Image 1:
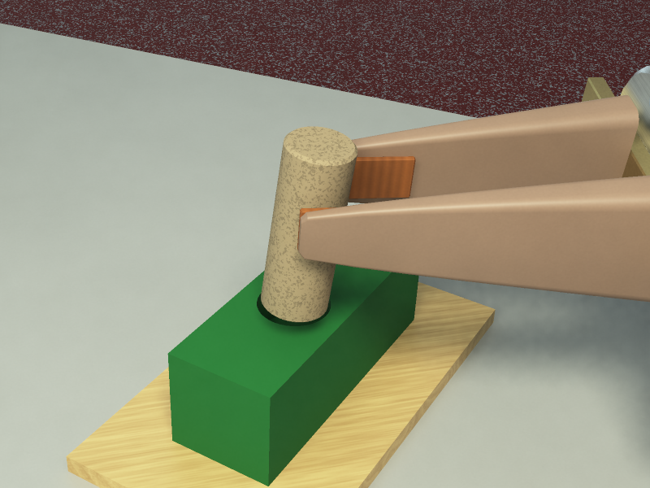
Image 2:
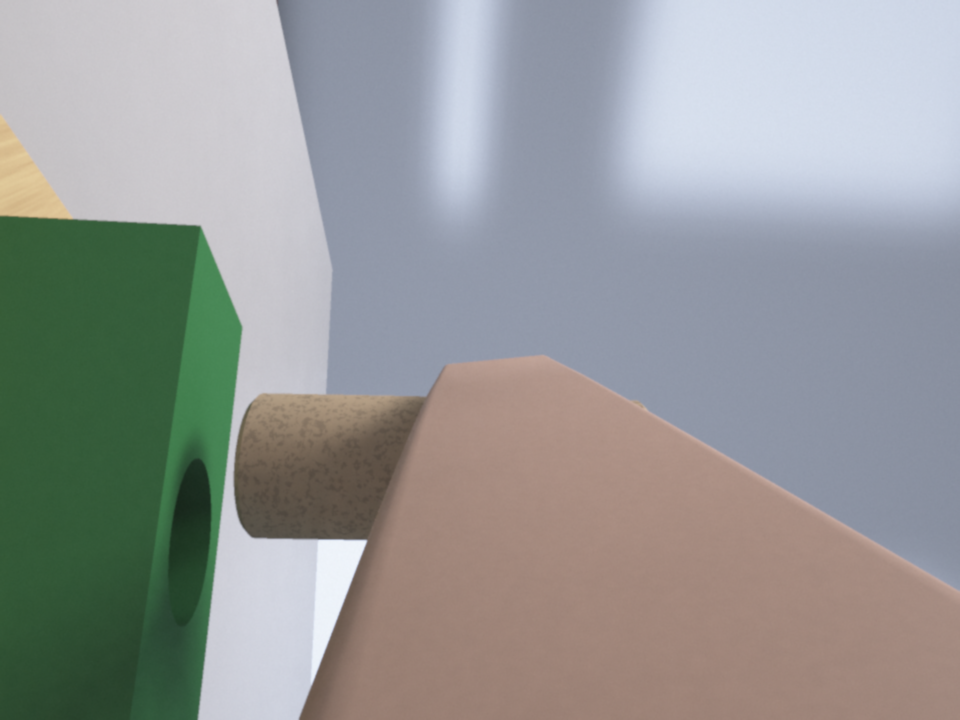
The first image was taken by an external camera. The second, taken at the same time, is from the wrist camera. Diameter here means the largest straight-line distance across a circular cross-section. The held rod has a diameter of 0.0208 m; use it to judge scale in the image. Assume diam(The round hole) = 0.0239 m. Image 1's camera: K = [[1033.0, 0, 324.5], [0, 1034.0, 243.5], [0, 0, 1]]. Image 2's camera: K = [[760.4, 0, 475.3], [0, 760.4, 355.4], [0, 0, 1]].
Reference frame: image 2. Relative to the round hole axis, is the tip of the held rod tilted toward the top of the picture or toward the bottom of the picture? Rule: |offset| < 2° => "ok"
ok

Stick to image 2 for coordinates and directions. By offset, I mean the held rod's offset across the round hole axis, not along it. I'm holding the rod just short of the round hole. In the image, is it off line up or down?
up

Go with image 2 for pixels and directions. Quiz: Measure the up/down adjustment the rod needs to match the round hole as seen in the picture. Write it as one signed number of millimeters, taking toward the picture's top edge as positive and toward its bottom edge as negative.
-10.9 mm

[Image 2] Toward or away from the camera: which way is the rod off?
Toward the camera

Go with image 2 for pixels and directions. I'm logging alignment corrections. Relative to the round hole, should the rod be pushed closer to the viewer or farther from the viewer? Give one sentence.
It should be pushed farther from the viewer.

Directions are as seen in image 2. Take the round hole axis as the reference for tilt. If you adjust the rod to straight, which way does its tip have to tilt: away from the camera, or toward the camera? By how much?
Toward the camera, 6 degrees
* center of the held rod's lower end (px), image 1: (294, 302)
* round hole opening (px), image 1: (293, 303)
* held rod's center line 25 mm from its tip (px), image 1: (305, 236)
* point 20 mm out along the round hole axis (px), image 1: (295, 251)
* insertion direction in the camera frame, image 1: [-0.04, 0.84, 0.54]
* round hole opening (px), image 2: (192, 540)
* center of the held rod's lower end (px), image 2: (254, 464)
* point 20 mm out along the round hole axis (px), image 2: (330, 541)
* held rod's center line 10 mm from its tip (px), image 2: (323, 466)
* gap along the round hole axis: 8.8 mm
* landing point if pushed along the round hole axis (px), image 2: (191, 463)
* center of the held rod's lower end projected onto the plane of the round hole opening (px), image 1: (293, 325)

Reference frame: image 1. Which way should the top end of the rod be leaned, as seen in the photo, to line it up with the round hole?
Left

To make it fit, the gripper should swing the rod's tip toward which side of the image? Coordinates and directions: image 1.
Right
